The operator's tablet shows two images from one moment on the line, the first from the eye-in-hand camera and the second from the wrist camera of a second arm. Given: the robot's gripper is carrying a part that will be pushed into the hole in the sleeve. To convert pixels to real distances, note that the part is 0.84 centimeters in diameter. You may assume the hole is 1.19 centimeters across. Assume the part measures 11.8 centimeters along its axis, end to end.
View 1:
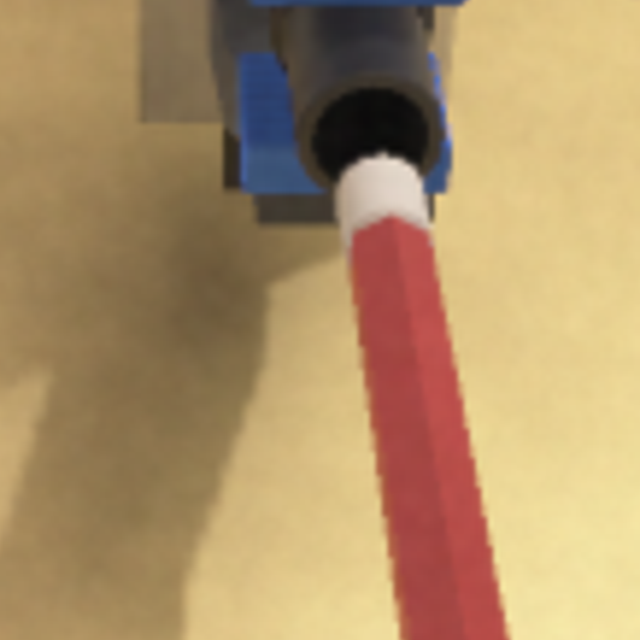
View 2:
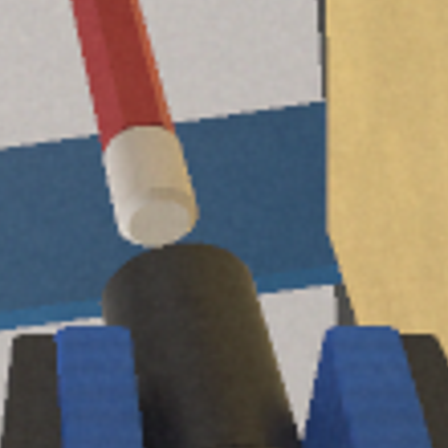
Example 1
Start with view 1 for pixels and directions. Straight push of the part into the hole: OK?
Yes. It's lined up and straight, so slide it straight in.
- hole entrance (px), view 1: (370, 140)
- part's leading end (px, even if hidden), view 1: (379, 190)
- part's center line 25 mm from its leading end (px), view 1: (402, 330)
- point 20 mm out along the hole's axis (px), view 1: (387, 242)
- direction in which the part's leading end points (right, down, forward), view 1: [-0.01, -0.63, 0.78]
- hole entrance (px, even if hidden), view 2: (176, 294)
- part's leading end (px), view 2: (159, 223)
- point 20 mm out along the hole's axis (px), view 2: (143, 160)
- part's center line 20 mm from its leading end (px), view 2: (129, 101)
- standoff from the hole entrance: 10.1 mm
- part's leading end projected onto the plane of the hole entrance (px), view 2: (176, 294)
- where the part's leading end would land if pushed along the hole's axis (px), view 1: (370, 140)
